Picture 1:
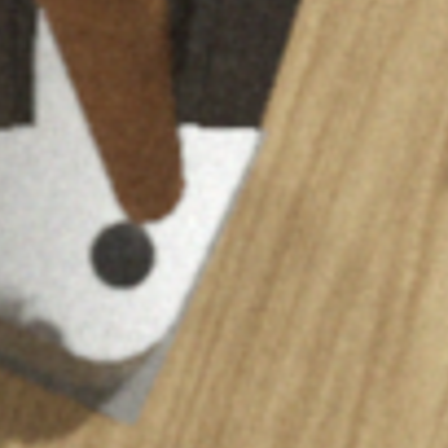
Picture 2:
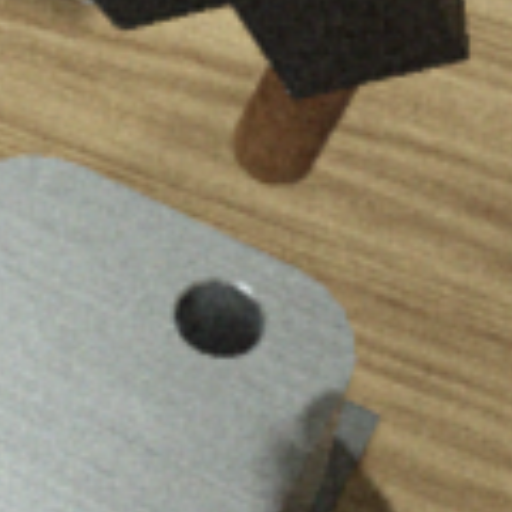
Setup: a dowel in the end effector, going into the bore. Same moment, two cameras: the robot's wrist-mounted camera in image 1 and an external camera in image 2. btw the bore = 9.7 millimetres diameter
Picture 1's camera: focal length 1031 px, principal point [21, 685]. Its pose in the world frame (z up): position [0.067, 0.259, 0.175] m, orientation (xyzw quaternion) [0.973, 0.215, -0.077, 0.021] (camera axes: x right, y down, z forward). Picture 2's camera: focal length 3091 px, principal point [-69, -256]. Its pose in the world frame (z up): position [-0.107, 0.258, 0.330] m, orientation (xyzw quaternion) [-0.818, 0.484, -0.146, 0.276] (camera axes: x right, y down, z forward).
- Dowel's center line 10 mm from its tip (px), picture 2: [298, 102]
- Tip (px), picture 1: [150, 186]
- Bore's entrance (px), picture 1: [123, 256]
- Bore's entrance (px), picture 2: [220, 317]
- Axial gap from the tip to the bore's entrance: 30.0 mm
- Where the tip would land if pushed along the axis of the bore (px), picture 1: [124, 268]
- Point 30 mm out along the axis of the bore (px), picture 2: [256, 146]
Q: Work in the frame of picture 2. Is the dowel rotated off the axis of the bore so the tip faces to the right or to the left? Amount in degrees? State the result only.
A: Left, 8°
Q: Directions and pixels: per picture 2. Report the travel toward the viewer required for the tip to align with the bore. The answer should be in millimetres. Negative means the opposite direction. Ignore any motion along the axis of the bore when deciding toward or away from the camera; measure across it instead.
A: 0.5
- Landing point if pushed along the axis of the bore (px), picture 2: [236, 317]
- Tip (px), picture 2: [273, 146]
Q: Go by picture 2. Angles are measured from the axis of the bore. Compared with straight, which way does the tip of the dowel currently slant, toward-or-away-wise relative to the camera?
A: Away from the camera
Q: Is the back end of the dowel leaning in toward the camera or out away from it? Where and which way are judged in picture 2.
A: toward
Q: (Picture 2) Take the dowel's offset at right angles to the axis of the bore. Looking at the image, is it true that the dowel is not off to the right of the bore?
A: No
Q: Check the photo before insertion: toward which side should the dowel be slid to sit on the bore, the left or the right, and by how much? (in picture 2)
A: The left, 1.7 mm
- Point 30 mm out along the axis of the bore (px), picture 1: [148, 170]
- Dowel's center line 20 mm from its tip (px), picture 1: [136, 130]
